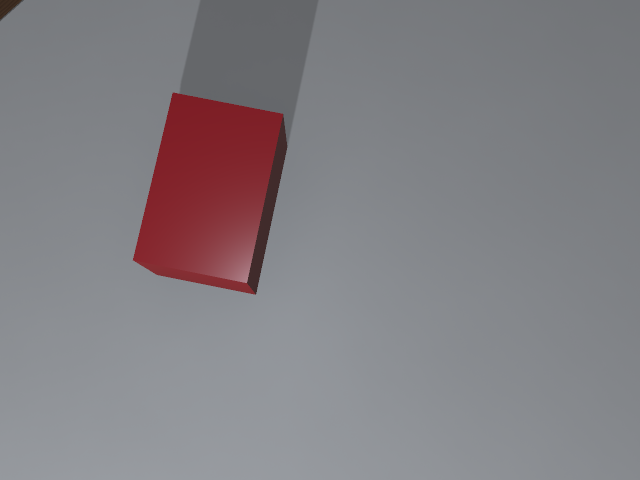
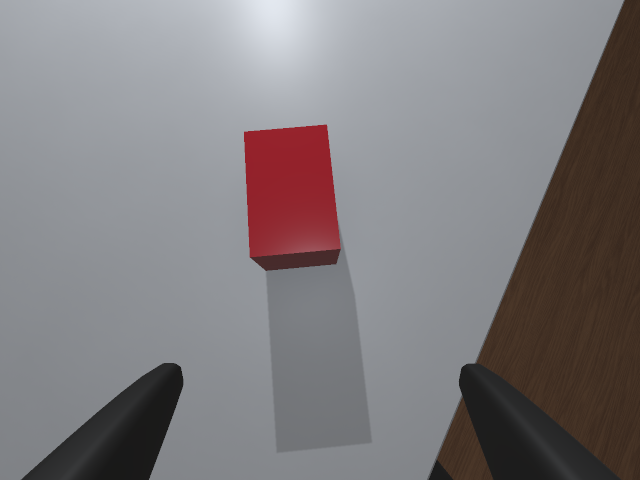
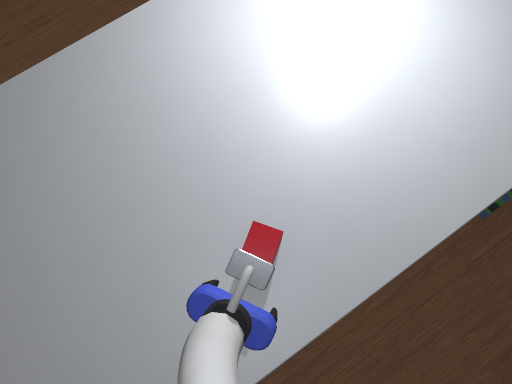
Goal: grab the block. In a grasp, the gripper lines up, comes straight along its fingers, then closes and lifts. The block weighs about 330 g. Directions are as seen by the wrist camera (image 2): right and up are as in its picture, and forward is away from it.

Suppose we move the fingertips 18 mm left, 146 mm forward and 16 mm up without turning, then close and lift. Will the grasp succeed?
No.

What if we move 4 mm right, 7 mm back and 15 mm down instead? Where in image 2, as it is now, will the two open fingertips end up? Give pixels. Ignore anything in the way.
(186, 428) and (483, 428)

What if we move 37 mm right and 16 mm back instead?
(284, 396) and (607, 396)

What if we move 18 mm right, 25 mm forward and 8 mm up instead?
(248, 331) and (476, 331)

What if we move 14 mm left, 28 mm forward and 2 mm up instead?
(177, 344) and (400, 344)
